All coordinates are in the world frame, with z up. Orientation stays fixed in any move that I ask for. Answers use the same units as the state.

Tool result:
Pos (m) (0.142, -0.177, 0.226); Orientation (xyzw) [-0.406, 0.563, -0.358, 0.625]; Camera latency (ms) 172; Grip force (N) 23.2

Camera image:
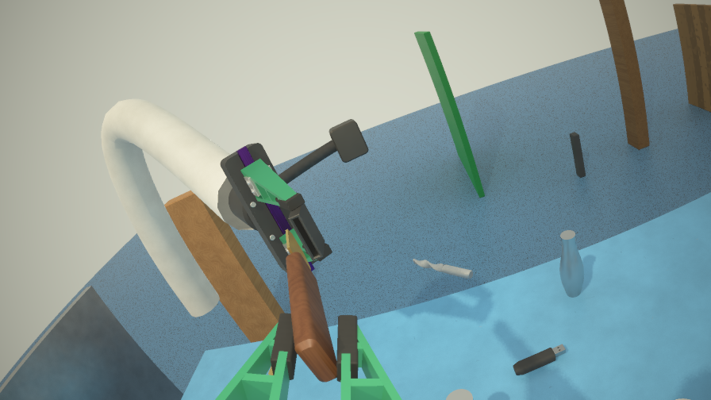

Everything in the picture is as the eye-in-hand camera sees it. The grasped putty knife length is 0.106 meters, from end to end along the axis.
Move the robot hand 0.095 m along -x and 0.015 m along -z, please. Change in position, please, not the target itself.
(-0.095, 0.000, -0.015)
